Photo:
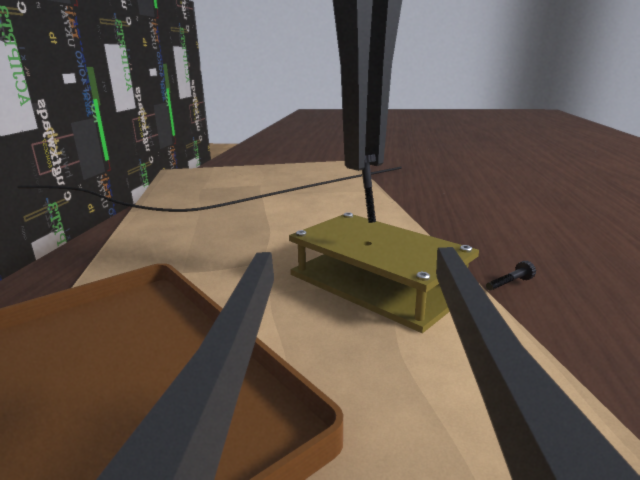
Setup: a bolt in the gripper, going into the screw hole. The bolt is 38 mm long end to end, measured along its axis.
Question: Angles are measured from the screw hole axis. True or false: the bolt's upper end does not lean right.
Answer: true

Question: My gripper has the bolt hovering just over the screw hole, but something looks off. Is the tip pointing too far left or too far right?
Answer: Too far right.

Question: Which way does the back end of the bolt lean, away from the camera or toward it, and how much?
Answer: Away from the camera, 11 degrees.

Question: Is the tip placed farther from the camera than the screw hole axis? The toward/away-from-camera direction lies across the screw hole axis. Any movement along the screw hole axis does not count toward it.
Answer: no

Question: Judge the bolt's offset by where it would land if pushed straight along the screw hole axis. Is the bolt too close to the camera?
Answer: Yes.
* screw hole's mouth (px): [366, 243]
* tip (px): [372, 222]
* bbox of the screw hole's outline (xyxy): [361, 241, 372, 245]
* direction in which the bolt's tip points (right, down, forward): [0.14, 0.97, 0.18]
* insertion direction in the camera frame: [0.02, 0.92, 0.38]

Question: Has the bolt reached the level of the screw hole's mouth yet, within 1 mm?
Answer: no
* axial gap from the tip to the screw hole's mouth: 15 mm
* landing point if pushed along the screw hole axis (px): [371, 246]
